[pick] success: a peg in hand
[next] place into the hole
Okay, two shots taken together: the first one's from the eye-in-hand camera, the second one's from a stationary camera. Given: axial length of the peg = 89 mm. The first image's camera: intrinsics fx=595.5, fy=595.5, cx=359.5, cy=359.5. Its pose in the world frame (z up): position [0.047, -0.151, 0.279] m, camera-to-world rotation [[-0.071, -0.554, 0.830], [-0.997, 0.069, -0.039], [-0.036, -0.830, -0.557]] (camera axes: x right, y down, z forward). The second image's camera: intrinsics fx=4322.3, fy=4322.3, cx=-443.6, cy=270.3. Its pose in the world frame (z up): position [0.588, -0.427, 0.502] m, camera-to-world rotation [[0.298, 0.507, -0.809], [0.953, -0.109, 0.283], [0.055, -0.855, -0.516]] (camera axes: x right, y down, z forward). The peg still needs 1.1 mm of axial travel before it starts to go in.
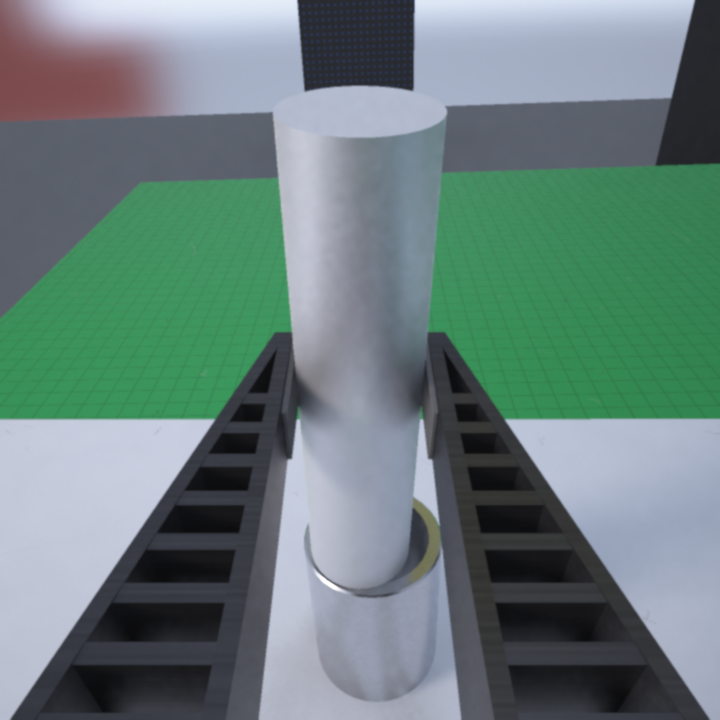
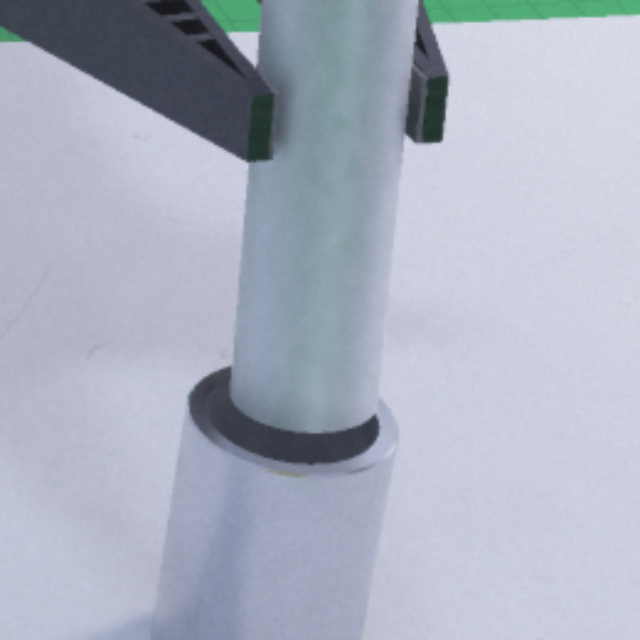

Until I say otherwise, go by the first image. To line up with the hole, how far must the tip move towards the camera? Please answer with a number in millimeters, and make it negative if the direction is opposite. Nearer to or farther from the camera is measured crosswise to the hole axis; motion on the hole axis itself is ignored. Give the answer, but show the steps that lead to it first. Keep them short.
The first image: tip at [360, 543], hole at [372, 535]
The second image: tip at [303, 397], hole at [292, 416]
Let g be the gap along the axis, d the offset away from the first image's camera, and s the offset to the right in the first image
s ≈ -2.8 mm
In the first image it looks -1.6 mm out along the axis: 0.64 g + 0.77 d + 0.01 s = -1.6
In the second image it looks 3.0 mm out along the axis: 0.85 g - 0.46 d - 0.25 s = 3.0
Solving: g = 1.1 mm, d = -3.0 mm
Answer: -3.0
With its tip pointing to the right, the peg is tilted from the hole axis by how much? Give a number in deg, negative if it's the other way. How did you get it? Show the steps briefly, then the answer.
Tip at [360, 543]
50 mm back along its center line: [360, 361]
If it were straight, that would be at [349, 347]
The difference has a component of 10.2 px to the right
At about 6.07 px/mm, that's 10.2 / 6.07 = 1.7 mm
Its tail end leans asin(1.7 / 50) = 2° that way, so its tip points to the left
Answer: -2
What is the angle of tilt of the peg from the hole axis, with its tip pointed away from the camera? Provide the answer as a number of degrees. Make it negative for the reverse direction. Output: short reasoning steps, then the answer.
Tip at [360, 543]
50 mm back along its center line: [360, 361]
If it were straight, that would be at [349, 347]
The difference has a component of 13.9 px nearer to the camera
At about 3.33 px/mm, that's 13.9 / 3.33 = 4.2 mm
Its tail end leans asin(4.2 / 50) = 5° that way, so its tip points further from the camera
Answer: +5
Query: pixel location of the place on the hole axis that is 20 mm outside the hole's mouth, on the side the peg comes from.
[370, 469]
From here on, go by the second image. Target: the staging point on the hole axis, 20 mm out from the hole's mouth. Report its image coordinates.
[313, 296]
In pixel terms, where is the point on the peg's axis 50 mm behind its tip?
[332, 77]
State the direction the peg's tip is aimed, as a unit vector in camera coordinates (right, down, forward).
[0.00, 0.89, 0.45]
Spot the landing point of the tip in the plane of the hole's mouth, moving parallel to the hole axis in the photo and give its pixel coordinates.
[302, 403]
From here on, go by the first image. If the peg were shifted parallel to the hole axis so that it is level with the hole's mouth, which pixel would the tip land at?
[360, 547]
